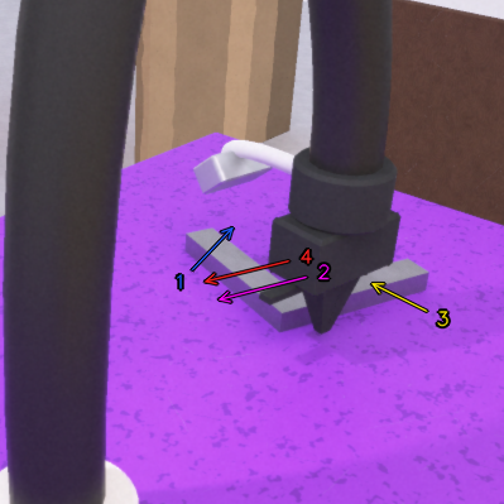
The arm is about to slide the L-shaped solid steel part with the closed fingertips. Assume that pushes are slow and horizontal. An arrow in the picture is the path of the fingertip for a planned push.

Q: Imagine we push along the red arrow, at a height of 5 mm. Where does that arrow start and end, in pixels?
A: From (288, 261) to (205, 281)

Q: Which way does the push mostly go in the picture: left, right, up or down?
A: left

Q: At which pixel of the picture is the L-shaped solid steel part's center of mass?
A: (296, 282)

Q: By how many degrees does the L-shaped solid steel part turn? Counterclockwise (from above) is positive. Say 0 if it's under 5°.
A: 21
